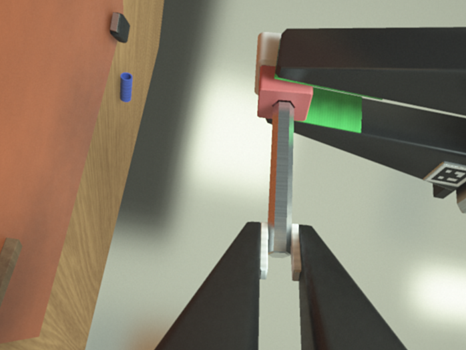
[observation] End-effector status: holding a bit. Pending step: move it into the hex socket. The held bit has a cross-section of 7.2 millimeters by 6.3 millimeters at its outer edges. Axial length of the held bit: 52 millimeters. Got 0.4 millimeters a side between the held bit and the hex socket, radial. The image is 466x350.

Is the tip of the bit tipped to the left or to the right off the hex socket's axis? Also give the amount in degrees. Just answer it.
0 deg
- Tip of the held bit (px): (283, 106)
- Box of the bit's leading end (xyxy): [274, 101, 292, 111]
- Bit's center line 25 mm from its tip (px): (281, 172)
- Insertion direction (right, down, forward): [0.03, -0.92, 0.40]
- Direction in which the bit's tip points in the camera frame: [0.03, -0.92, 0.40]

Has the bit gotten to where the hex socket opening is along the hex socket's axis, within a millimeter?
Yes
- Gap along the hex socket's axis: 0.2 mm
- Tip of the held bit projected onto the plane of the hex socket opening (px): (283, 106)
